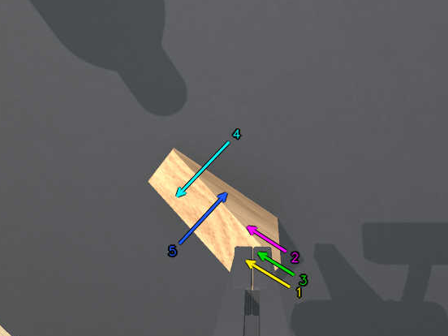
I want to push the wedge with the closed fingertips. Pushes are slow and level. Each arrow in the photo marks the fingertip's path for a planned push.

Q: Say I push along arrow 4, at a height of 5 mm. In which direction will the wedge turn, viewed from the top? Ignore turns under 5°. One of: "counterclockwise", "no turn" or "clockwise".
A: counterclockwise
